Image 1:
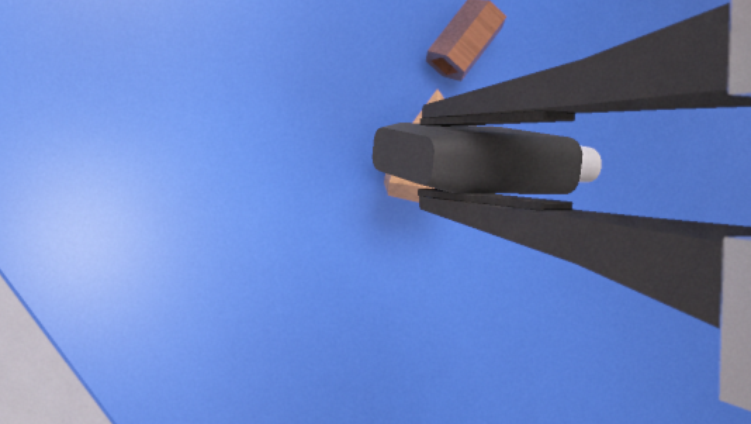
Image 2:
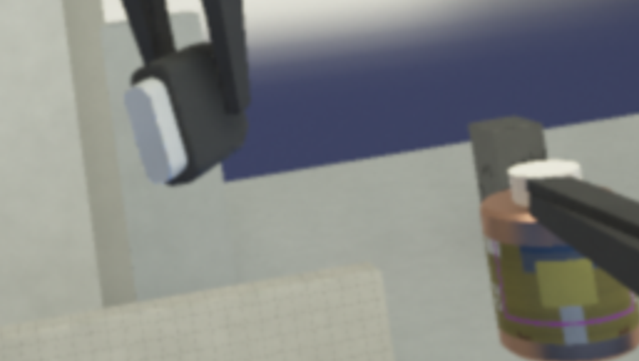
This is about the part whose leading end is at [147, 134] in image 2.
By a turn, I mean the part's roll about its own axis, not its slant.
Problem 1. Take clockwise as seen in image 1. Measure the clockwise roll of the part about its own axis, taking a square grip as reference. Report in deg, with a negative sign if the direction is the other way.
7
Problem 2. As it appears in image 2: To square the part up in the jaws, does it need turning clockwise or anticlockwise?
clockwise
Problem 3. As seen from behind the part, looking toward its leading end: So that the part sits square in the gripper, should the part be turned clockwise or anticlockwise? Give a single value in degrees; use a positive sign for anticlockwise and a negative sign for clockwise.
7
